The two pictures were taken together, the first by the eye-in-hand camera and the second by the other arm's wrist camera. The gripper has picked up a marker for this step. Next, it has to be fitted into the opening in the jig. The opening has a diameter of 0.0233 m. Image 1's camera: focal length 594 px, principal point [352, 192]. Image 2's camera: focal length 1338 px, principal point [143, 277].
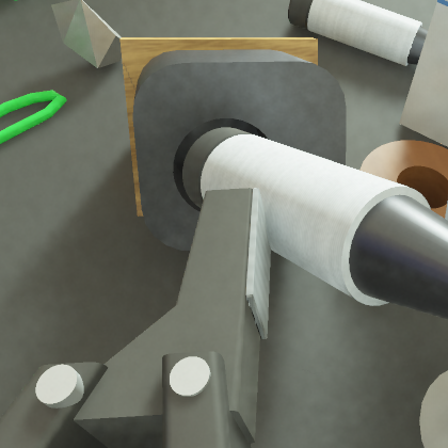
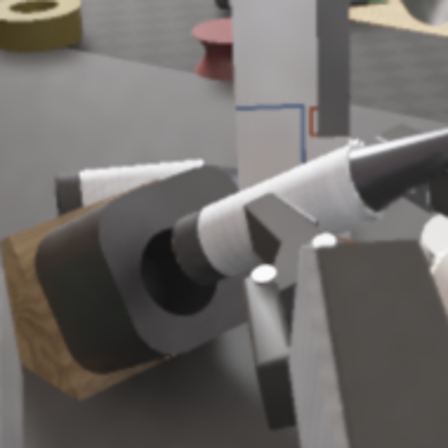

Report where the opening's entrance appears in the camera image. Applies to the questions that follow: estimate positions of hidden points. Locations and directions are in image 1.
[226, 169]
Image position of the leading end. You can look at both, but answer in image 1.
[221, 169]
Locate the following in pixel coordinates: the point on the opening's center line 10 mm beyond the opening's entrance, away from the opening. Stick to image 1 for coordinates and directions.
[232, 181]
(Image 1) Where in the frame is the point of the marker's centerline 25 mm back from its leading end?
[289, 200]
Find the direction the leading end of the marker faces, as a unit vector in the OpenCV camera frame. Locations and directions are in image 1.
[-0.63, -0.24, 0.73]
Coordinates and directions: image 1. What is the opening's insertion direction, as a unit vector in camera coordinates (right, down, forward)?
[-0.31, -0.29, 0.91]
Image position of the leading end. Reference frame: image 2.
[193, 252]
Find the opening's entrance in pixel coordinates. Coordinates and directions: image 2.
[179, 271]
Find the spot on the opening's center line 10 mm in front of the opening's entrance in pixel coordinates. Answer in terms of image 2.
[200, 263]
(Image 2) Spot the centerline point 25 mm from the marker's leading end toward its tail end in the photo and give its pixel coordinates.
[274, 219]
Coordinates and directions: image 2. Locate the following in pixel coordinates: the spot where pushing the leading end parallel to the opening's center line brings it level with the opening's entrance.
[167, 262]
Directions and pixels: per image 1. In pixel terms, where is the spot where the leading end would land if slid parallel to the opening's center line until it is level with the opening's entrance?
[215, 155]
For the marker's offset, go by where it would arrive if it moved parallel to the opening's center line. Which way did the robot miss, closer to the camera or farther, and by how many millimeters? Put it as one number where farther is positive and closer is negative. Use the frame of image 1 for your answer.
-3.9 mm
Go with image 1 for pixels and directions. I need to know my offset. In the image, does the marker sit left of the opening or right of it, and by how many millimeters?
Left of it, 1.0 mm
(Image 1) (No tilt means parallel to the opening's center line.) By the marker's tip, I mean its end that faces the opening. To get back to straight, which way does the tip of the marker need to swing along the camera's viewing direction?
Away from the camera
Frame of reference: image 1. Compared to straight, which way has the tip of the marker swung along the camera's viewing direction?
Toward the camera
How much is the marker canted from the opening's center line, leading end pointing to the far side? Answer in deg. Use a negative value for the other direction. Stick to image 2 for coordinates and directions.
-21
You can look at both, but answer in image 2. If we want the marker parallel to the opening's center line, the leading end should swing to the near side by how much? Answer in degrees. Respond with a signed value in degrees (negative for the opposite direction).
-21
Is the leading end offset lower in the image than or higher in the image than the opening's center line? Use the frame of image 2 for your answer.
higher
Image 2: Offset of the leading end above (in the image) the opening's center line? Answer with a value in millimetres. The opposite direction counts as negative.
+3.2
